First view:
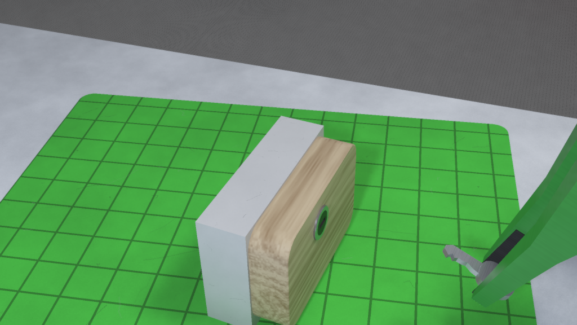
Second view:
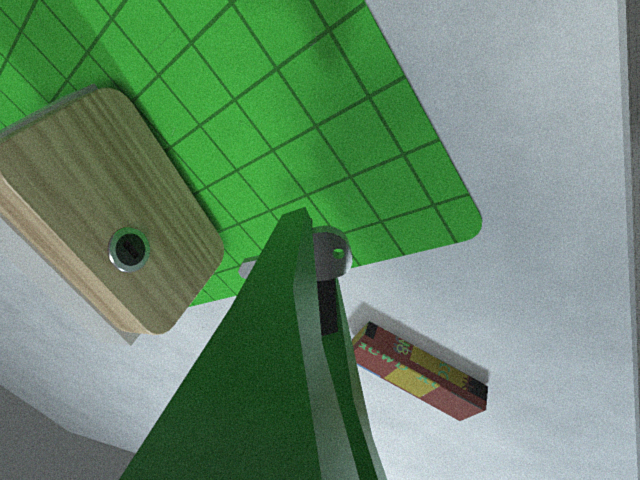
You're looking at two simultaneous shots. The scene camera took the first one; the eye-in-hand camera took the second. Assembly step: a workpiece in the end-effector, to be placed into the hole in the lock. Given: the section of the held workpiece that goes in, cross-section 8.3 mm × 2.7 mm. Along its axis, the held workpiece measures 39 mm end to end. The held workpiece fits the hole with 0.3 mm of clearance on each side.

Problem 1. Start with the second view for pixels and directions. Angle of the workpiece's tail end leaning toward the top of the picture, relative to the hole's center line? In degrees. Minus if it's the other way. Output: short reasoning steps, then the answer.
Tip at (240, 271)
30 mm back along its center line: (324, 253)
If it were straight, that would be at (315, 271)
The difference has a component of 16.5 px toward the top of the picture
At about 3.18 px/mm, that's 16.5 / 3.18 = 5.2 mm
Its tail end leans asin(5.2 / 30) = 10° that way, so its tip points toward the bottom of the picture
=> +10
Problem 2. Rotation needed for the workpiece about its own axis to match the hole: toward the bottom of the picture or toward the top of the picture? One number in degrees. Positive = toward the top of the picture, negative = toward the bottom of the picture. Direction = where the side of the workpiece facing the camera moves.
-2
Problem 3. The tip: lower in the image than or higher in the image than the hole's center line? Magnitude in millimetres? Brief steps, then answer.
Tip at (240, 271), hole at (130, 249)
Gap along the axis ≈ 66.9 mm
Pushed straight in, it lands at (121, 273)
Its miss has a component of 23.3 px toward the bottom of the picture
Scale that way ≈ 2.32 px/mm
Offset = 23.3 / 2.32 = 10.0 mm
=> 10.0 mm lower
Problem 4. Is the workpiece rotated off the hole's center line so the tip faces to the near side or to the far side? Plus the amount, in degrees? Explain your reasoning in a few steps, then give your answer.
If it were straight, the workpiece would be seen about 48° from end-on
It's seen about 66° from end-on
Its tail end leans 66 - 48 = 18° to the far side, so its tip points to the near side
=> 18 deg to the near side
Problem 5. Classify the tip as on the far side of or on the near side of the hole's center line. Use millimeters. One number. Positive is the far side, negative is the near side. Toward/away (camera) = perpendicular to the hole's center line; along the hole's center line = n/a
-4.8
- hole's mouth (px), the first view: (322, 222)
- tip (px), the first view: (444, 248)
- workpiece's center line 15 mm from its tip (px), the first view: (470, 264)
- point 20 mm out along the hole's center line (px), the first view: (357, 232)
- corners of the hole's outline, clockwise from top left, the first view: (325, 215), (325, 220), (319, 230), (319, 225)
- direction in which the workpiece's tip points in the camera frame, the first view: [-0.84, -0.52, 0.16]
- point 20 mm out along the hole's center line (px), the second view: (161, 247)
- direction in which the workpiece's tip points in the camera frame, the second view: [-0.95, 0.22, 0.21]
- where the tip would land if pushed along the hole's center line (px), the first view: (319, 213)
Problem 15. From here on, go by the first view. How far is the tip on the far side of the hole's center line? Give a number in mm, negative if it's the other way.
-10.2
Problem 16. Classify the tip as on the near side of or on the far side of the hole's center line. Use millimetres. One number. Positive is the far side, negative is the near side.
-10.2
